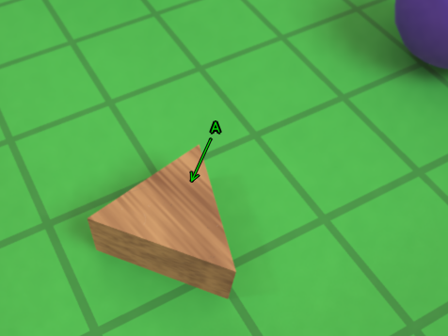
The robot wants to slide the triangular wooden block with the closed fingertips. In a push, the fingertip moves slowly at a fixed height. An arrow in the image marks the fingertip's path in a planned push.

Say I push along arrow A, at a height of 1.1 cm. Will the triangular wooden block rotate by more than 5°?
No
